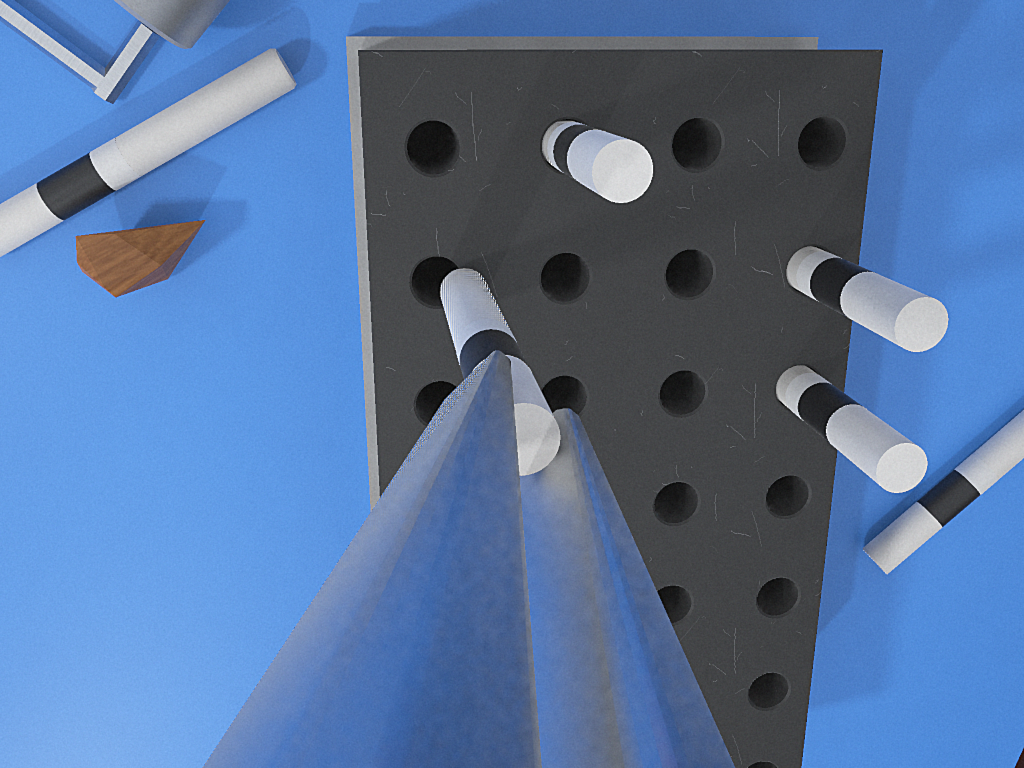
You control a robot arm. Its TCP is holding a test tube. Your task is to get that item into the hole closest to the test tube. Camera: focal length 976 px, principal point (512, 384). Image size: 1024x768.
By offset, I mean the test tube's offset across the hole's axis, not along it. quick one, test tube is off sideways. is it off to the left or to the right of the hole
to the right

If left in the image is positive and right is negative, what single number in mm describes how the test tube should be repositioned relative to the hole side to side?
+6 mm

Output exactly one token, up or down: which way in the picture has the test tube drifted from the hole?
down

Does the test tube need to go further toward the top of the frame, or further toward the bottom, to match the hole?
Further toward the top
